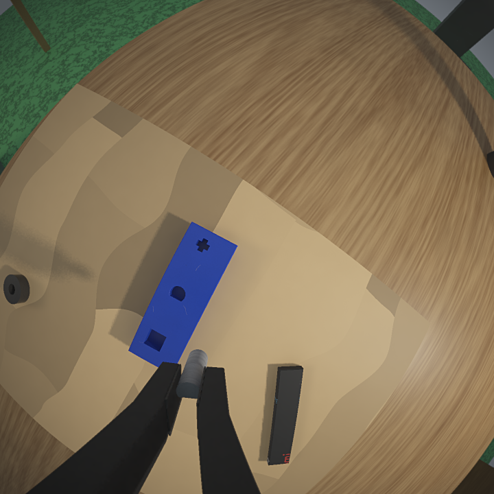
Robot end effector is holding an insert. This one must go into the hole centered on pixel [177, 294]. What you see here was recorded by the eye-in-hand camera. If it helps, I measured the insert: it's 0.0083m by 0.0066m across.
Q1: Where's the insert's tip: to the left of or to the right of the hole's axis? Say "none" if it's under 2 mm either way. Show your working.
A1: Tip at (198, 357), hole at (177, 294)
Gap along the axis ≈ 43.0 mm
Pushed straight in, it lands at (203, 332)
Its miss has a component of 25.6 px right
Scale that way ≈ 1.67 px/mm
Offset = 25.6 / 1.67 = 15.3 mm
Answer: right
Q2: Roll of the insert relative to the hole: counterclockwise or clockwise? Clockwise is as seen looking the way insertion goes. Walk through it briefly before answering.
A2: Across its tip, its midline runs from (188, 357) to (207, 358)
Matched to the hole, that would run from (189, 353) to (206, 362)
So it's rolled about 24° counterclockwise
Answer: counterclockwise
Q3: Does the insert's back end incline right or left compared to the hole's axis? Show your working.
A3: Tip at (198, 357)
20 mm back along its center line: (191, 381)
If it were straight, that would be at (194, 377)
The difference has a component of 2.8 px left
At about 2.8 px/mm, that's 2.8 / 2.8 = 1.0 mm
Its back end leans asin(1.0 / 20) = 3° that way, so its tip points right
Answer: left
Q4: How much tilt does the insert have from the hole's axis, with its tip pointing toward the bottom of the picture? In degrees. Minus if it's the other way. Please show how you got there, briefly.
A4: Tip at (198, 357)
20 mm back along its center line: (191, 381)
If it were straight, that would be at (194, 377)
The difference has a component of 4.3 px toward the bottom of the picture
At about 2.45 px/mm, that's 4.3 / 2.45 = 1.8 mm
Its back end leans asin(1.8 / 20) = 5° that way, so its tip points toward the top of the picture
Answer: -5
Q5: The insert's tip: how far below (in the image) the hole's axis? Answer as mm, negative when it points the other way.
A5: 23.3
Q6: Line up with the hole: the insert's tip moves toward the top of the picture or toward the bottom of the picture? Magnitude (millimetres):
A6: 23.3 mm up
